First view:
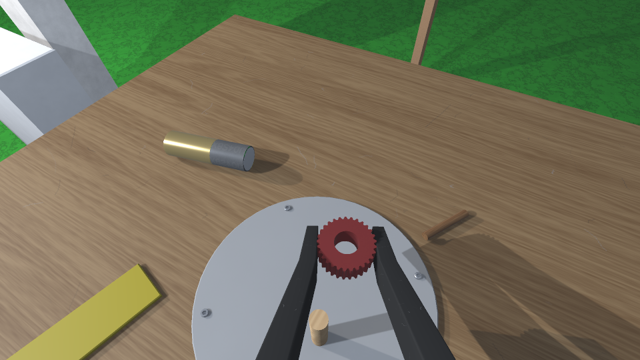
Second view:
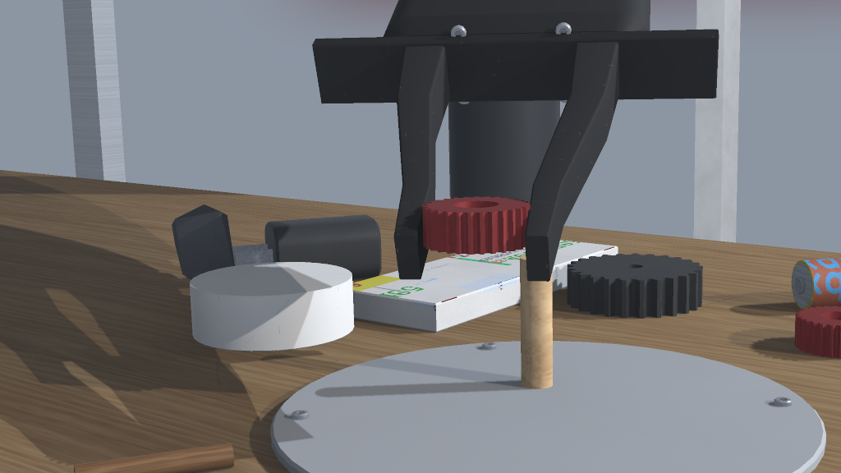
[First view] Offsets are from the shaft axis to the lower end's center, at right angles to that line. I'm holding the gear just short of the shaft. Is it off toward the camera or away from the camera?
It's off away from the camera.

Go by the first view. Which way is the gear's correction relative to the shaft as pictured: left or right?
Left

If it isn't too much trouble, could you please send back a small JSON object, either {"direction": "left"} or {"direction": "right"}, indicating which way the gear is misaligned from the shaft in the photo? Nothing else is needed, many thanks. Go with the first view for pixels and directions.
{"direction": "right"}
